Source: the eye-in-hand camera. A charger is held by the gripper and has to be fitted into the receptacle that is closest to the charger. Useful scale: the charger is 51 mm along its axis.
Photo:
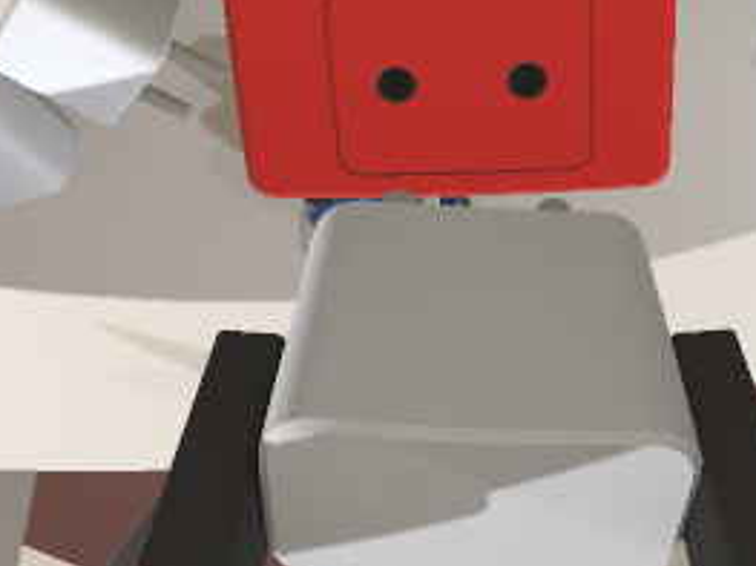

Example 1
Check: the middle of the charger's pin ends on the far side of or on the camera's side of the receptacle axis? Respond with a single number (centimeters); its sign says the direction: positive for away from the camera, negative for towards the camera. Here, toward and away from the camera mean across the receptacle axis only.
0.6

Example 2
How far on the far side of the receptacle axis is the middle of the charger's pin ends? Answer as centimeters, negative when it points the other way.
0.6

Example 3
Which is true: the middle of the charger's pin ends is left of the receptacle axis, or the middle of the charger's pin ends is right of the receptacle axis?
right

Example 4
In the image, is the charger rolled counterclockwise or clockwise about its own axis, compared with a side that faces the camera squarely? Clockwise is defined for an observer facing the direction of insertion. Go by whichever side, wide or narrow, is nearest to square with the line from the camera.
clockwise

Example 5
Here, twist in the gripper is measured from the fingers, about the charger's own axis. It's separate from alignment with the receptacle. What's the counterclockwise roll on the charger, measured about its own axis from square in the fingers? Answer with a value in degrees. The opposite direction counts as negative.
-4

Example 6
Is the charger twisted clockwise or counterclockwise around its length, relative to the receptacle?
clockwise

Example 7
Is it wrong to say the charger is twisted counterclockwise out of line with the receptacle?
Yes

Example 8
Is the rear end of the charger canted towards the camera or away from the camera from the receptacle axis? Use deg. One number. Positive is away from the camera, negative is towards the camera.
0
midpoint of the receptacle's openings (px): [461, 83]
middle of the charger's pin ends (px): [476, 206]
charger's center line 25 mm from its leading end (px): [476, 334]
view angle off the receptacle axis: 25°
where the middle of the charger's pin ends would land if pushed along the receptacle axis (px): [476, 117]
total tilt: 0°
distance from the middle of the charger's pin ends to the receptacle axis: 0.6 cm
